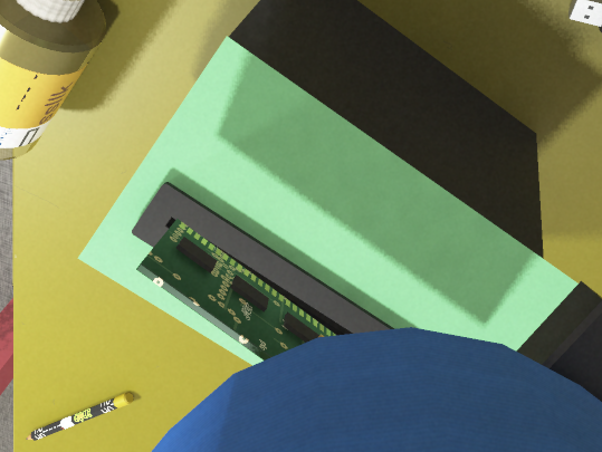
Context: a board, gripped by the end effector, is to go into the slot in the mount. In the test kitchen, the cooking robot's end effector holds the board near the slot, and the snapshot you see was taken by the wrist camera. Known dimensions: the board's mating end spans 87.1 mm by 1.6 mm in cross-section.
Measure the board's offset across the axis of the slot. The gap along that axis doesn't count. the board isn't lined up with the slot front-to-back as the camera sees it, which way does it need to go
back, away from the camera
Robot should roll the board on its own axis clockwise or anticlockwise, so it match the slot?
anticlockwise
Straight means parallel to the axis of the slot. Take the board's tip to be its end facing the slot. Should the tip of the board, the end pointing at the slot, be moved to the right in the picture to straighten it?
No
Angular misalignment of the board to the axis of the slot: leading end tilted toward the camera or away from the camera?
Toward
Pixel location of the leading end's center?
(324, 330)
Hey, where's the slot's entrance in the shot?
(310, 311)
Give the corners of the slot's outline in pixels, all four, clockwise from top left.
(175, 219), (440, 389), (434, 397), (169, 228)
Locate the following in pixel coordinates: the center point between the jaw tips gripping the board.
(318, 357)
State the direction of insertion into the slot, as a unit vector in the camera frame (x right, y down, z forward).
[-0.11, -0.14, 0.98]
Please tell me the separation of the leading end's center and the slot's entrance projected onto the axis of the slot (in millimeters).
18.8 mm
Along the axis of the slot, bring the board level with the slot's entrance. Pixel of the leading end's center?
(316, 306)
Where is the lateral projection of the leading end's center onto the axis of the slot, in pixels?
(317, 336)
